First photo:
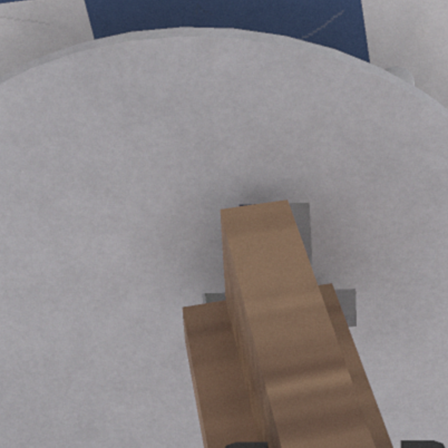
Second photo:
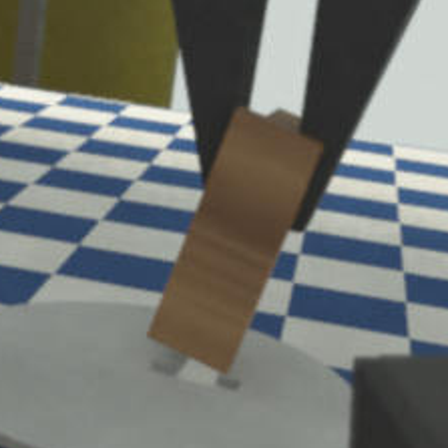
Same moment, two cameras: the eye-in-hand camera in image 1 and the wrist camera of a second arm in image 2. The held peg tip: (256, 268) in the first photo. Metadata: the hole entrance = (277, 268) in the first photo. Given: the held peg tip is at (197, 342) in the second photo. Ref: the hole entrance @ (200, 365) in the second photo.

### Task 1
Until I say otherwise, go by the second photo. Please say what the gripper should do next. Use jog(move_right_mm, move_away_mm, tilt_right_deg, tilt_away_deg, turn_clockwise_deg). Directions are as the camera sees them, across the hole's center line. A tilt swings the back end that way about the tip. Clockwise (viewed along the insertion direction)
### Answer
jog(1.6, -3.4, -13, 3, -1)
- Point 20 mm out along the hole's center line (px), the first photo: (270, 381)
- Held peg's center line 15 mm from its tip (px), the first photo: (280, 351)
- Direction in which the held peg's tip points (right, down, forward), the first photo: [-0.23, -0.42, 0.88]
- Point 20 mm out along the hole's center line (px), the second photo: (213, 279)
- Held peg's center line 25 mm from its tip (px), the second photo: (238, 242)
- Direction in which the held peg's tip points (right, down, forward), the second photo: [-0.32, 0.89, 0.31]
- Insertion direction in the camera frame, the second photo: [-0.11, 0.96, 0.25]
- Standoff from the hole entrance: 4 mm
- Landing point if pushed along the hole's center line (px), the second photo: (194, 359)
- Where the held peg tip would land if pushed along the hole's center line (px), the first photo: (258, 248)
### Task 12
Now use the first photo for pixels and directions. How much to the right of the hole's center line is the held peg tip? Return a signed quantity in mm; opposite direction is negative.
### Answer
-3
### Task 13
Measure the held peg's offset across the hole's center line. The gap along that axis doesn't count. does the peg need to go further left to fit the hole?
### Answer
no
